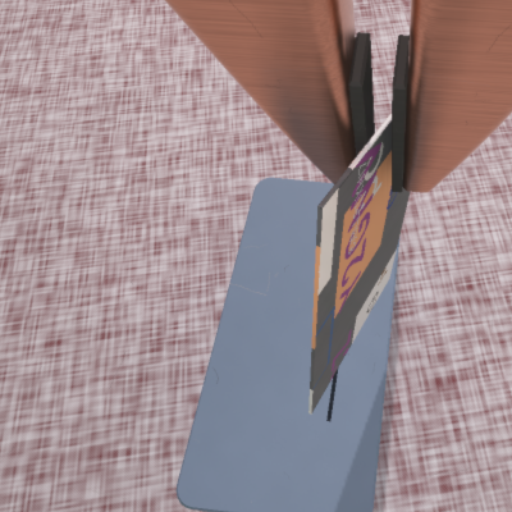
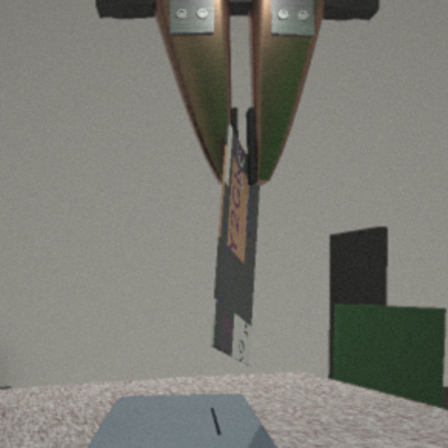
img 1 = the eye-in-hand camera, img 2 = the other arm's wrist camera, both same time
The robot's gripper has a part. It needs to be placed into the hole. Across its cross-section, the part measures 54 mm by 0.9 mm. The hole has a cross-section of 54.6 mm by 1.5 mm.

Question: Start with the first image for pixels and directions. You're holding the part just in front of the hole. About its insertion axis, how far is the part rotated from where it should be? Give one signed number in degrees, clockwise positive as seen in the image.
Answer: +20°

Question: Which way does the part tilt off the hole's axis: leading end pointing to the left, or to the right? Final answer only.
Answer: left

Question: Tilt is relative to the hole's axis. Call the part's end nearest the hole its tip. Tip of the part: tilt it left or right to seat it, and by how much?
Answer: Right by 8°

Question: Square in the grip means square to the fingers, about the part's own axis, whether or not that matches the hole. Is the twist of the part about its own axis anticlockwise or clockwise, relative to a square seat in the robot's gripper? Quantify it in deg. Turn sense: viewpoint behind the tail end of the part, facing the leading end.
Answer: clockwise, 19 degrees

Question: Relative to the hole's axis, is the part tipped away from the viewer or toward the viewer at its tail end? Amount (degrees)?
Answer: away, 10 degrees

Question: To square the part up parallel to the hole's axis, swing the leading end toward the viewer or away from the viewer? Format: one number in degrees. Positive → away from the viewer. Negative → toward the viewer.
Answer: 10

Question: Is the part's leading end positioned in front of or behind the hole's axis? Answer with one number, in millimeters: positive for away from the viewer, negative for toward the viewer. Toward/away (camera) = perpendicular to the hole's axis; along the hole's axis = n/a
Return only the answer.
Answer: -7.0

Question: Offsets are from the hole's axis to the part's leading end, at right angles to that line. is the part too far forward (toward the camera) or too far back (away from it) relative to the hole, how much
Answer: too far forward, 7.0 mm
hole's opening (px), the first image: (339, 343)
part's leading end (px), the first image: (353, 339)
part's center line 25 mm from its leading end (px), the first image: (360, 295)
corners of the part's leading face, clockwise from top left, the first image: (385, 280), (387, 281), (313, 410), (311, 409)
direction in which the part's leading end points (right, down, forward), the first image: [-0.12, 0.63, 0.77]
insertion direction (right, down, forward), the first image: [-0.01, 0.47, 0.88]
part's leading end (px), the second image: (231, 357)
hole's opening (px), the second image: (215, 420)
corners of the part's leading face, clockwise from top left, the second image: (211, 347), (214, 347), (248, 365), (246, 365)
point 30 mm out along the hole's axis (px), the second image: (214, 344)
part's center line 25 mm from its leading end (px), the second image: (235, 293)
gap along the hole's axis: 25.6 mm
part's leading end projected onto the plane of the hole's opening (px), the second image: (232, 422)
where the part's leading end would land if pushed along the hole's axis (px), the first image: (355, 360)

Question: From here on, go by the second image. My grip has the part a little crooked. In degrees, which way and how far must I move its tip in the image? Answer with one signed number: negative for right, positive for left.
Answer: -4°

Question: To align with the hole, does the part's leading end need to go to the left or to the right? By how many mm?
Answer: left, 6.6 mm

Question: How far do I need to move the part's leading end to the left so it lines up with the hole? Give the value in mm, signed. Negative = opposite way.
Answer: 6.6
